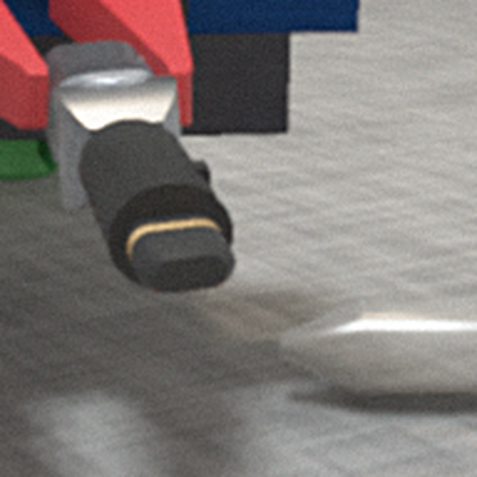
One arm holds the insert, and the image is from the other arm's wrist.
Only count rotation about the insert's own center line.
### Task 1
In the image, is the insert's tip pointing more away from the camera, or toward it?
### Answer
Toward
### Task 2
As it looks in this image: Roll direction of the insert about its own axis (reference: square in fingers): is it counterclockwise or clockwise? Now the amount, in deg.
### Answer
6° counterclockwise
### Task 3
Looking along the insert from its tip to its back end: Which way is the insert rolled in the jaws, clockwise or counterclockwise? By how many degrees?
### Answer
6° counterclockwise
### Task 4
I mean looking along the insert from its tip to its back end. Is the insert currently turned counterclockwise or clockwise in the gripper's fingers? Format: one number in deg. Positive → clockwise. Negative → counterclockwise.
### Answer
-6
